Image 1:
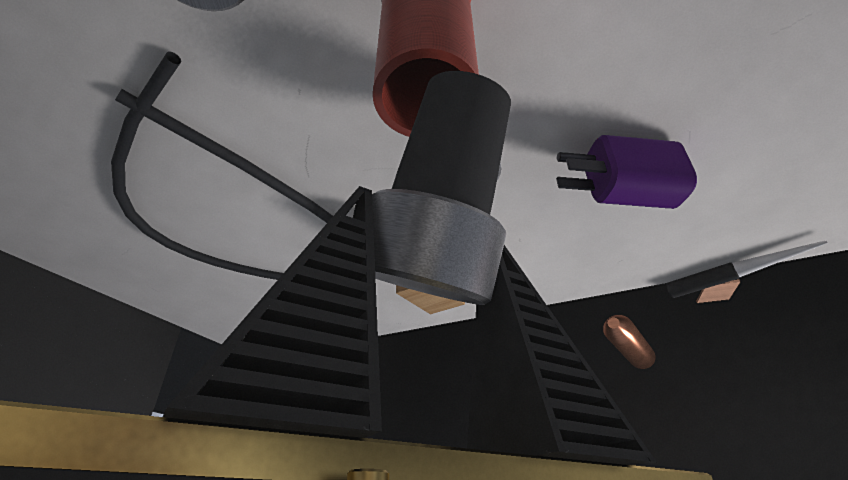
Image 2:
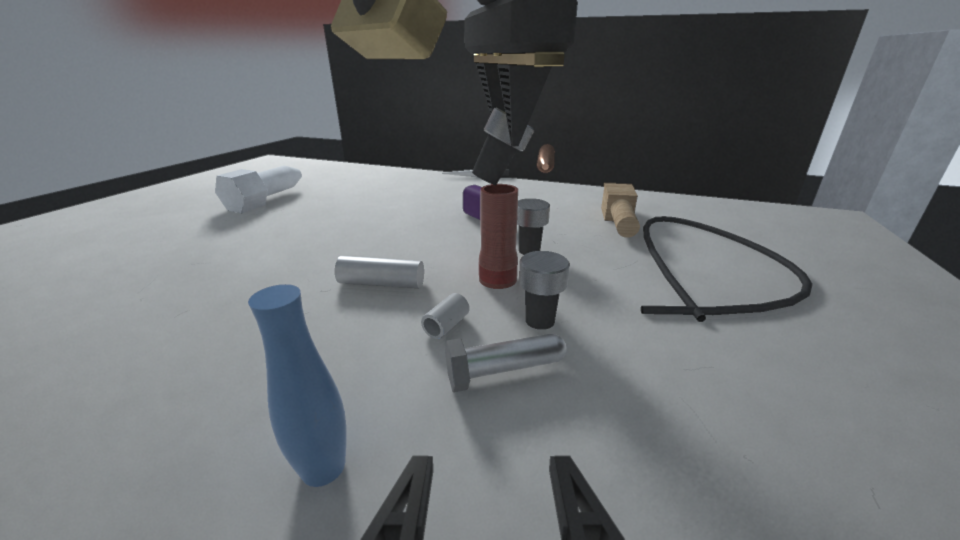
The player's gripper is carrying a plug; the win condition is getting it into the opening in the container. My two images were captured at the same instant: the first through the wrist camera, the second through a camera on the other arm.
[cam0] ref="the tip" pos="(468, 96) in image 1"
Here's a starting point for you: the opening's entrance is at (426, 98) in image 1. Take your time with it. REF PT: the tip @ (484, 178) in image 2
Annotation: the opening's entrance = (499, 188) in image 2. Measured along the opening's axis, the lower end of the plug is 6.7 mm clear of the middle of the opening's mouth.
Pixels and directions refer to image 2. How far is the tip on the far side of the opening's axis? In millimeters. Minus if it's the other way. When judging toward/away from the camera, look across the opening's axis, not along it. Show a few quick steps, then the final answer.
Image 2: tip at (484, 178), opening at (499, 188)
Image 1: tip at (468, 96), opening at (426, 98)
Let g be the gap along the axis, d the offset away from image 2's camera, and s the offset to the right in image 2
s ≈ -10.9 mm
In image 2 it looks 7.1 mm out along the axis: 0.96 g + 0.29 d + 0.01 s = 7.1
In image 1 it looks 9.7 mm across the axis (right is positive): 0.68 d - 0.73 s = 9.7
Solving: g = 6.7 mm, d = 2.6 mm
Final answer: 2.6
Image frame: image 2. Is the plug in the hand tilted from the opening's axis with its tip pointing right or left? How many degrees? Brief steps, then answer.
Tip at (484, 178)
30 mm back along its center line: (504, 139)
If it were straight, that would be at (484, 134)
The difference has a component of 20.1 px right
At about 1.47 px/mm, that's 20.1 / 1.47 = 13.7 mm
Its tail end leans asin(13.7 / 30) = 27° that way, so its tip points left
Final answer: left, 27°
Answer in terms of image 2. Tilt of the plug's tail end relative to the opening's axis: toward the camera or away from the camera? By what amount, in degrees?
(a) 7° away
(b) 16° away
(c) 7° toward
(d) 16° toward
a
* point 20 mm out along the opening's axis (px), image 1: (426, 156)
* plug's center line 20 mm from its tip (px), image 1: (447, 177)
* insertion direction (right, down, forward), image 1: [0.00, -0.83, 0.56]
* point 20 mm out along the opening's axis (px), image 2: (500, 160)
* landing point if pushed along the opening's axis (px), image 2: (484, 187)
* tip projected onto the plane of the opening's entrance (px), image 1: (467, 78)
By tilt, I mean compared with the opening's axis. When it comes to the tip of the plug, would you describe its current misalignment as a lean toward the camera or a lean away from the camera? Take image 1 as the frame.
Toward
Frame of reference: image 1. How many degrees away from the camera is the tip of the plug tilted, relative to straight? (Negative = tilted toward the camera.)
-23°
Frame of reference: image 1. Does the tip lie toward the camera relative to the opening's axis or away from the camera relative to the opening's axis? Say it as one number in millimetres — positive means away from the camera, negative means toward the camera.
-4.9
